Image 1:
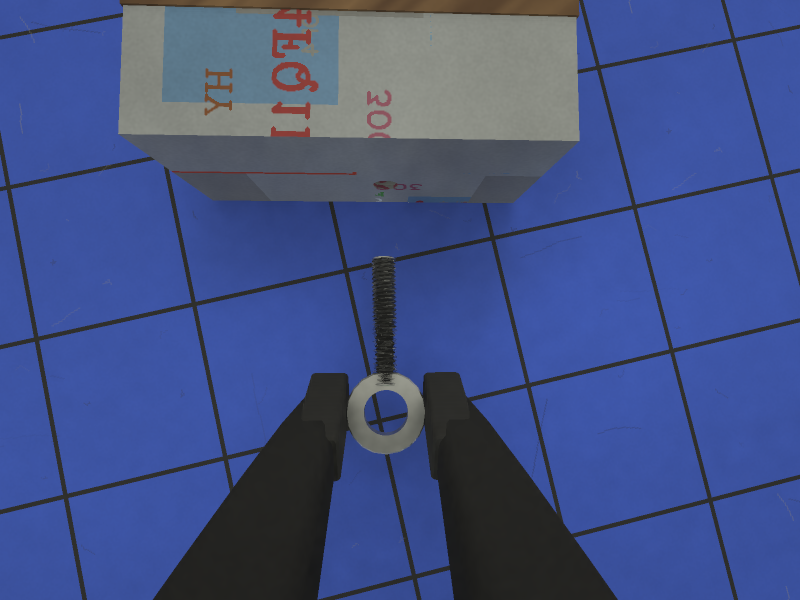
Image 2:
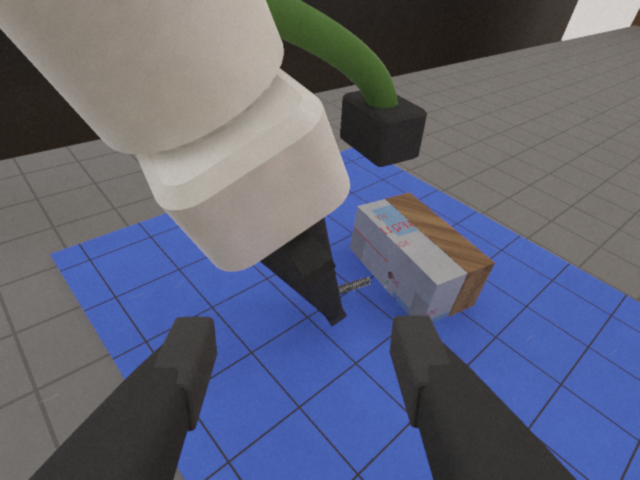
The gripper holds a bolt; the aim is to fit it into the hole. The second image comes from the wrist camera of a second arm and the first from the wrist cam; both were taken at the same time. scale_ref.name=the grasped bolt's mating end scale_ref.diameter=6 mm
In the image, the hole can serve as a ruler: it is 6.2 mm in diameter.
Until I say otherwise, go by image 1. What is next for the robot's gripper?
Swing the bolt's rear end 4° to the far side, pivoting on its tip. Move the bolt 0.5 mm right and 2.2 mm to the far side. Then guide it straight in.
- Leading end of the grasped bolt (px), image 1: (383, 258)
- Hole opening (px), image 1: (385, 185)
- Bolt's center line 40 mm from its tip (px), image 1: (386, 429)
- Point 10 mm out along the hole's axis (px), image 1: (385, 224)
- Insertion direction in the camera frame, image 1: [0.00, -1.00, 0.05]
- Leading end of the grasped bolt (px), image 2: (368, 280)
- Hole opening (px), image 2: (390, 275)
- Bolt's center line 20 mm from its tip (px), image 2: (342, 288)
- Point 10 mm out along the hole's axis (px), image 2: (378, 279)
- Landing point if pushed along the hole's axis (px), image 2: (391, 272)
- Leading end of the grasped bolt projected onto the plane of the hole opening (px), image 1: (383, 182)
